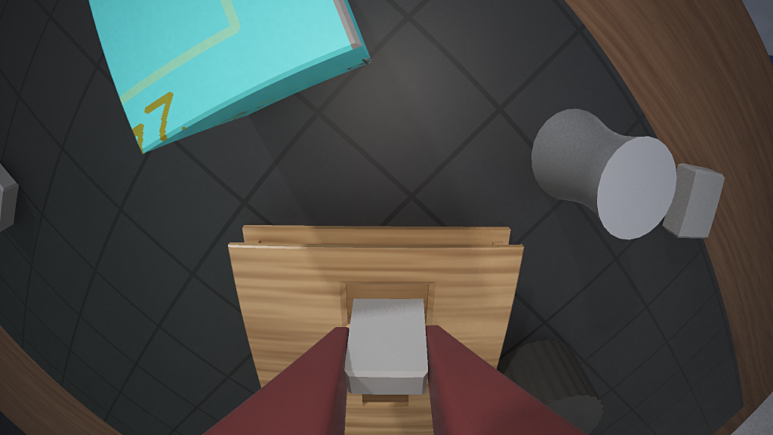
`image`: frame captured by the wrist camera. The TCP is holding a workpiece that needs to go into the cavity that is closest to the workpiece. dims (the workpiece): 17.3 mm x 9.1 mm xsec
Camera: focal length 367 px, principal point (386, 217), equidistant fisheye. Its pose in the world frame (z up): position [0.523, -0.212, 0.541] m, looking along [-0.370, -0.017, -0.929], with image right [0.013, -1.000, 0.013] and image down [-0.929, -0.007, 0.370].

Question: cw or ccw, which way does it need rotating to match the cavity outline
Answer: cw
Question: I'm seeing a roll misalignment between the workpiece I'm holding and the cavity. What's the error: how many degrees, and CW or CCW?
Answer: 2° CCW
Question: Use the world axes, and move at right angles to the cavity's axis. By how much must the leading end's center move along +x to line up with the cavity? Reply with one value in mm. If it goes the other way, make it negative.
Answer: -0.5
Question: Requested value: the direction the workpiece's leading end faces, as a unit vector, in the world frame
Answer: [0.18, -0.04, -0.98]
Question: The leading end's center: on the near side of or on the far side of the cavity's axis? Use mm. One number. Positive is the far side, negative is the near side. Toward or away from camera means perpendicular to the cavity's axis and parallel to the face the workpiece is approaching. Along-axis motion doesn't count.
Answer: -0.5
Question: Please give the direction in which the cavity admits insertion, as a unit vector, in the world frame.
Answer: [0.00, 0.00, -1.00]
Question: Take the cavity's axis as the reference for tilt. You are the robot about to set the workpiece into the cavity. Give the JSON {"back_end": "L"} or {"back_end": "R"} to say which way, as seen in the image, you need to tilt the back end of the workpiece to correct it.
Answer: {"back_end": "R"}
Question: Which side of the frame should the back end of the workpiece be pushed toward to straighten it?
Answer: Right
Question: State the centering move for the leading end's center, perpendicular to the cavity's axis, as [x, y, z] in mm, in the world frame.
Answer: [-0.5, 0.3, 0.0]
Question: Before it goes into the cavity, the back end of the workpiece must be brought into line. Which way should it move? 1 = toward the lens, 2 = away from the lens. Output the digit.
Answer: 1
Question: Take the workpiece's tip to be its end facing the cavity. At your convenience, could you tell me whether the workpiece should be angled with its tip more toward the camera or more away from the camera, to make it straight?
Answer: Away
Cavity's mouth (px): (387, 307)
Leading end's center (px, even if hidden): (388, 308)
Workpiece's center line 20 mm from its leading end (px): (386, 373)
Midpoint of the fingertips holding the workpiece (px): (386, 334)
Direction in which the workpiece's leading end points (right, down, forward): [0.03, -0.53, 0.85]
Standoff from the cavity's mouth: 1.1 mm
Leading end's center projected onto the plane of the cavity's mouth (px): (388, 306)
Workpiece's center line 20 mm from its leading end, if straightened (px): (390, 363)
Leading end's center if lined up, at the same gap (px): (387, 310)
